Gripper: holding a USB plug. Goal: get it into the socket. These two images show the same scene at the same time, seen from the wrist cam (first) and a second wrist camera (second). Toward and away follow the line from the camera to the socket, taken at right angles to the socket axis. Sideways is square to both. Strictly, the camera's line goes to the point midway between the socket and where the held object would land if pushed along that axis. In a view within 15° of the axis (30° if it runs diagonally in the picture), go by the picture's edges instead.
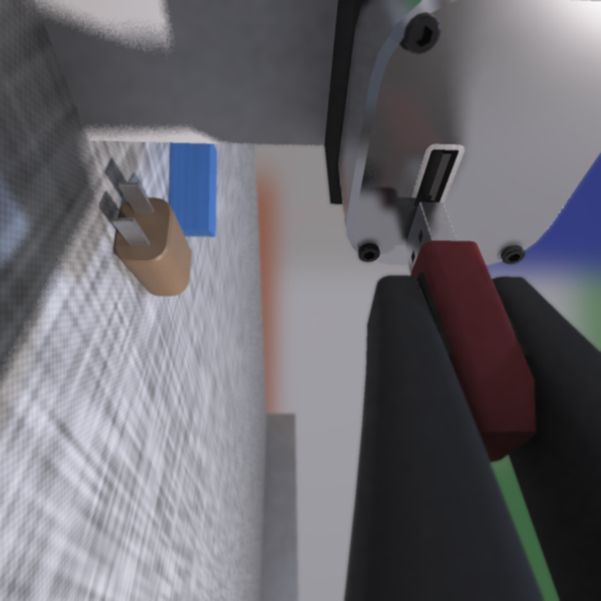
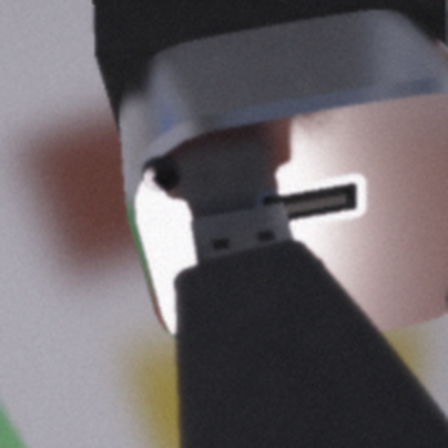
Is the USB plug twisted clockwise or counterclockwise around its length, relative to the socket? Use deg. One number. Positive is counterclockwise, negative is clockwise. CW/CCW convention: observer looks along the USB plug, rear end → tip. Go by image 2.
0
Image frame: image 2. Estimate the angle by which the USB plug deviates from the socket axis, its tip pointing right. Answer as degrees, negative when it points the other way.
0
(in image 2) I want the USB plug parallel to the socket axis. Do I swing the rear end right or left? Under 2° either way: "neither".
neither
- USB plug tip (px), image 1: (422, 226)
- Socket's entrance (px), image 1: (434, 180)
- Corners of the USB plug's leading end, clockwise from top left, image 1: (419, 201), (443, 201), (425, 248), (403, 248)
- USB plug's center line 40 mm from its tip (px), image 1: (484, 426)
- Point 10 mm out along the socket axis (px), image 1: (448, 217)
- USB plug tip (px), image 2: (237, 224)
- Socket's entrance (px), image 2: (311, 203)
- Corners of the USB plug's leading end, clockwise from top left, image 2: (187, 219), (283, 201), (286, 229), (193, 246)
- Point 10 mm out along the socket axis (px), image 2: (331, 257)
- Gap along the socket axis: 1.0 mm
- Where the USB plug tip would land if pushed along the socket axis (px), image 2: (236, 218)
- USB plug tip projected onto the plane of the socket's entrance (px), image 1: (421, 222)
